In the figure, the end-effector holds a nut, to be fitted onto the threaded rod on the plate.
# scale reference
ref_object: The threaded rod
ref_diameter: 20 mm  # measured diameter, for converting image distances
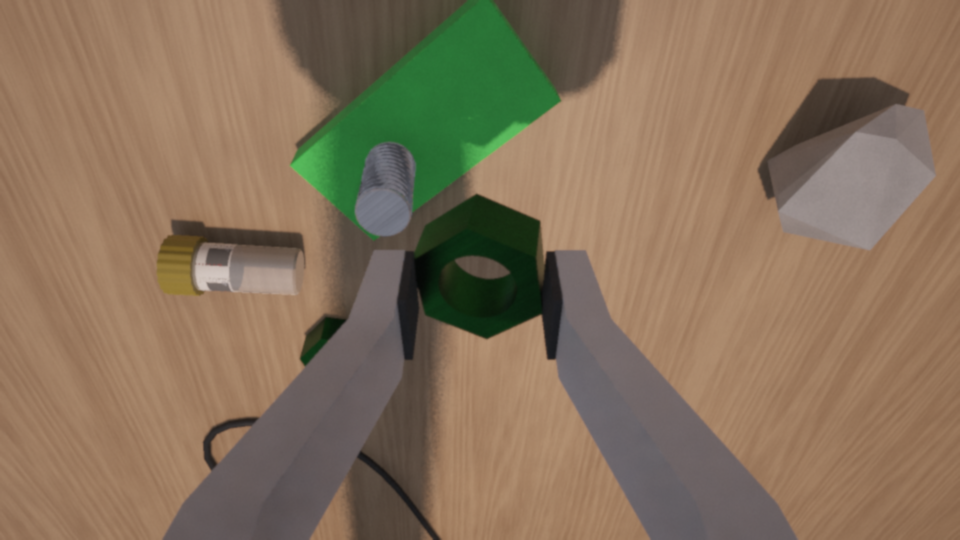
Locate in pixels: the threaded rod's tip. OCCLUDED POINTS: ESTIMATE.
(383, 213)
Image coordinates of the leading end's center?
(486, 250)
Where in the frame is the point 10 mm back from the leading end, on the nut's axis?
(481, 271)
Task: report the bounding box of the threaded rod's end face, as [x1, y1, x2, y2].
[356, 190, 409, 235]
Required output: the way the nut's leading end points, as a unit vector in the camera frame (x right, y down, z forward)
[0.14, -0.61, 0.78]
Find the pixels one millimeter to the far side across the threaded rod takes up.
2.5
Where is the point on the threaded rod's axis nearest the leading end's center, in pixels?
(372, 282)
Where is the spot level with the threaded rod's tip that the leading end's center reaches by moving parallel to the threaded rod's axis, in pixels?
(478, 185)
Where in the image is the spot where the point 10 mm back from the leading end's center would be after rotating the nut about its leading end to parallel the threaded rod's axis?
(488, 271)
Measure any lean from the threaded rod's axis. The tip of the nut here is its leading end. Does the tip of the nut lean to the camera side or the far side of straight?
It leans to the camera side, by 2°.
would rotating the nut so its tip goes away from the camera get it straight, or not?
yes
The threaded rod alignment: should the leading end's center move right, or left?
left
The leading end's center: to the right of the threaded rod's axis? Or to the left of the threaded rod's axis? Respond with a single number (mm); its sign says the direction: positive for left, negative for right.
-32.2
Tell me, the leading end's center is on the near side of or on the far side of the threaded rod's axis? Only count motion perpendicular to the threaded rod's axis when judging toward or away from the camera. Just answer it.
near side
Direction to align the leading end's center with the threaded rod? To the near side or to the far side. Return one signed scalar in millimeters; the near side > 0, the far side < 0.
-12.6
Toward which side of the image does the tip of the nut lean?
Right
